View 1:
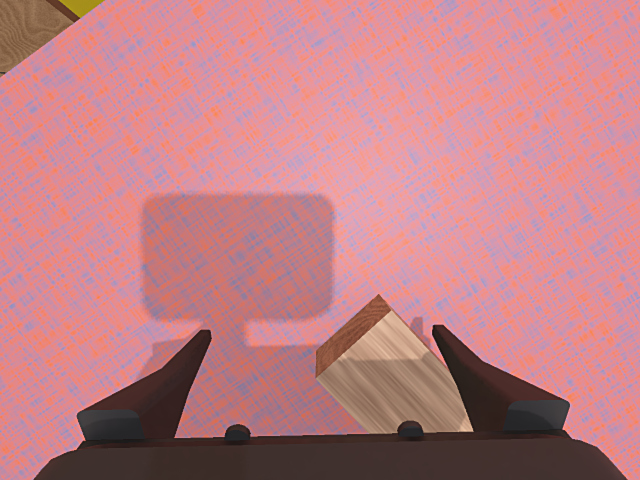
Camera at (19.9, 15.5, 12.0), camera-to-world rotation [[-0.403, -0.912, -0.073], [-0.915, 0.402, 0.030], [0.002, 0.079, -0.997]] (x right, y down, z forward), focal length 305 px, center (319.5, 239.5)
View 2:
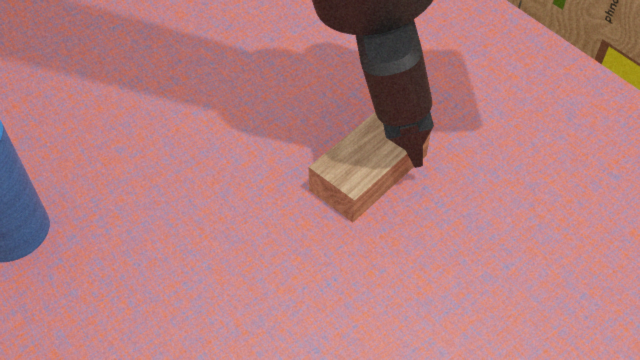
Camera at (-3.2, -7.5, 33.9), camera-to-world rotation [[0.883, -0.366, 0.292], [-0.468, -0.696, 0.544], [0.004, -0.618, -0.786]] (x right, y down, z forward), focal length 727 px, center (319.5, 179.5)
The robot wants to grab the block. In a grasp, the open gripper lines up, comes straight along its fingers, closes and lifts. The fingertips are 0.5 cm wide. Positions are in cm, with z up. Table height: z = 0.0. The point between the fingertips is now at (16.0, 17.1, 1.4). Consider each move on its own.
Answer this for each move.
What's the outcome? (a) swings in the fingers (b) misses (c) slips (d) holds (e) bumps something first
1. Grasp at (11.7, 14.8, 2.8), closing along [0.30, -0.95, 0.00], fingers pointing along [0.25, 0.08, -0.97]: b
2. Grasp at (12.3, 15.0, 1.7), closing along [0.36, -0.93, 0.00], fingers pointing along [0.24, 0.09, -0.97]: d
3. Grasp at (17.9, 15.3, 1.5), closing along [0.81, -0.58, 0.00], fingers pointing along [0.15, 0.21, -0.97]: e
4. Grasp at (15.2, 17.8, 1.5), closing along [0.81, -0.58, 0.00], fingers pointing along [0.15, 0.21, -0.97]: c
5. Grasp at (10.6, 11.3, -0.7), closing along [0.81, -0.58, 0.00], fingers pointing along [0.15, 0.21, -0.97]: e
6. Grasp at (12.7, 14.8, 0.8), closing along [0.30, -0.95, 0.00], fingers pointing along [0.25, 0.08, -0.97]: d
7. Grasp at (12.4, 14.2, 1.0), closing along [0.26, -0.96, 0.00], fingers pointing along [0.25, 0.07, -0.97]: d
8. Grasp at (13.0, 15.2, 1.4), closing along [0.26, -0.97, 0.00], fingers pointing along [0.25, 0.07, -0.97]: d
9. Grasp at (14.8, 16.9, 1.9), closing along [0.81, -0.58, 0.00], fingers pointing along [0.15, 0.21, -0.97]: c
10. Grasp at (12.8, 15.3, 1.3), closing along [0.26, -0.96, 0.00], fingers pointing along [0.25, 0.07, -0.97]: d
